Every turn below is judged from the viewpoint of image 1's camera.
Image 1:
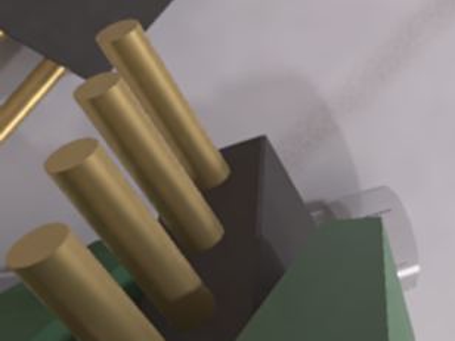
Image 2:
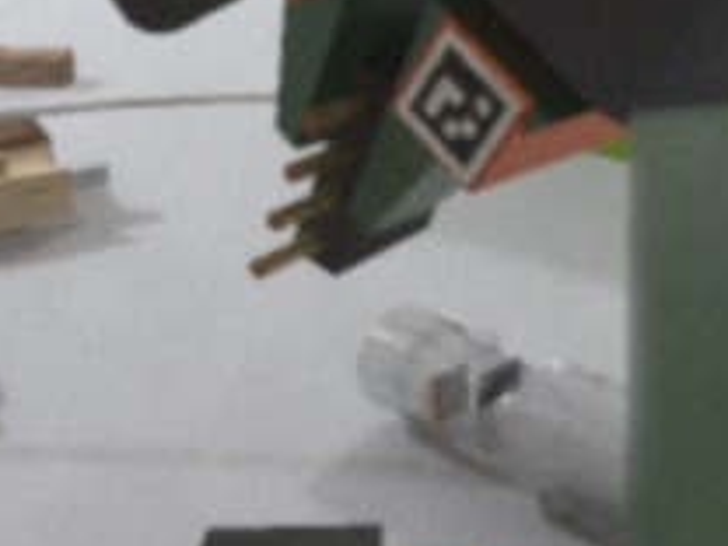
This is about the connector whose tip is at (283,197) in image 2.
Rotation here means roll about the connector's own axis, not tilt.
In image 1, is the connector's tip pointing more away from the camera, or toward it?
toward
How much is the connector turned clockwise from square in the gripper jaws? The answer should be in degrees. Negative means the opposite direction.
-14
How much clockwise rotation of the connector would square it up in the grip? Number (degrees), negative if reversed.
14
